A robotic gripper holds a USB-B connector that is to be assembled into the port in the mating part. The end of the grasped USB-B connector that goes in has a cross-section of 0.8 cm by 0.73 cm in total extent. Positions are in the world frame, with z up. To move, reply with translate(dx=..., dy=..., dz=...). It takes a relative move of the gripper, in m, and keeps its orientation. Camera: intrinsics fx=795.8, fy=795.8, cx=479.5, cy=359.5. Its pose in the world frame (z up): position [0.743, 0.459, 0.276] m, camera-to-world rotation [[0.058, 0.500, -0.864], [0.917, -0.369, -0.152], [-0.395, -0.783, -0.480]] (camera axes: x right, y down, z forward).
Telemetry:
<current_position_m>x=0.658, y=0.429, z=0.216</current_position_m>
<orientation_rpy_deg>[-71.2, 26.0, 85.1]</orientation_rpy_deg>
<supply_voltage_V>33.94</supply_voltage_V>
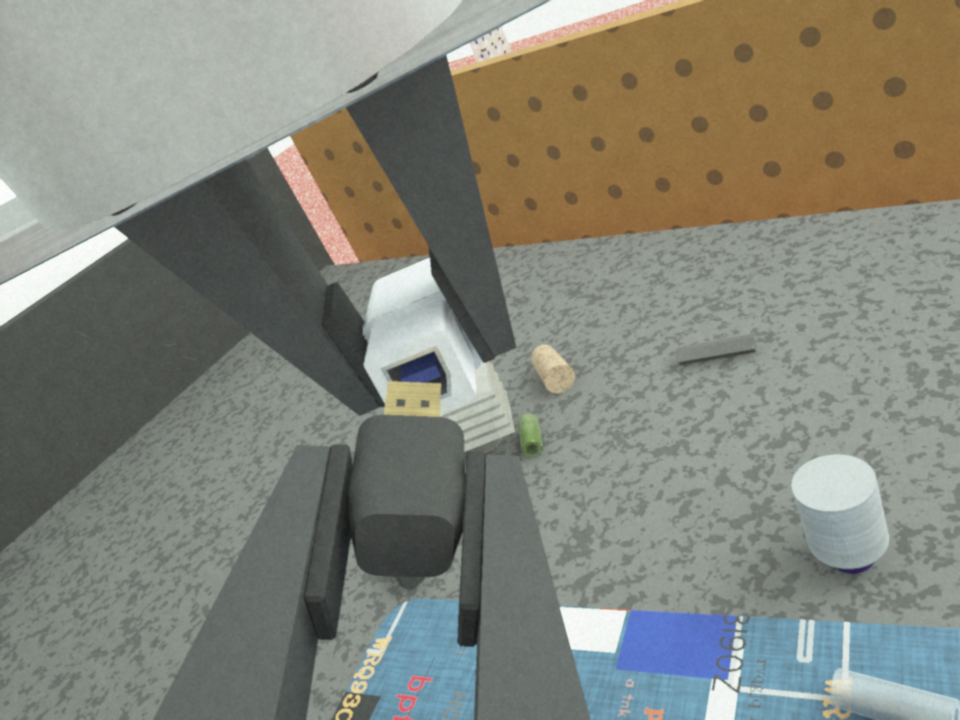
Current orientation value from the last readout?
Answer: [-71.2, 26.0, 85.1]
